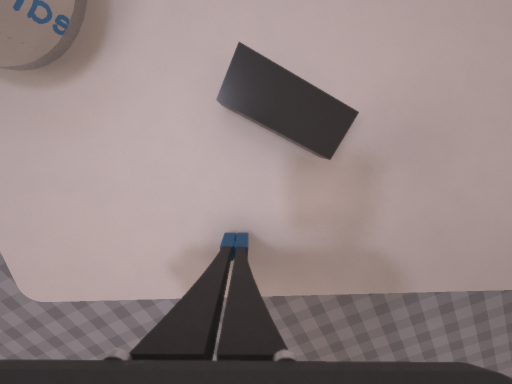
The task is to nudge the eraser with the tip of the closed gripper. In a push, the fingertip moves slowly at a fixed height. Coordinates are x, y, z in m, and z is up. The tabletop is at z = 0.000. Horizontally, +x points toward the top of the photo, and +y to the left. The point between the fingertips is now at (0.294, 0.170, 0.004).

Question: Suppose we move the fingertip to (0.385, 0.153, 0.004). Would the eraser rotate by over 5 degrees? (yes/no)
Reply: yes

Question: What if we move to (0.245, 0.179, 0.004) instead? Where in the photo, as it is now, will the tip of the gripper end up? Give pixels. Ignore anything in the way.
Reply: (226, 302)
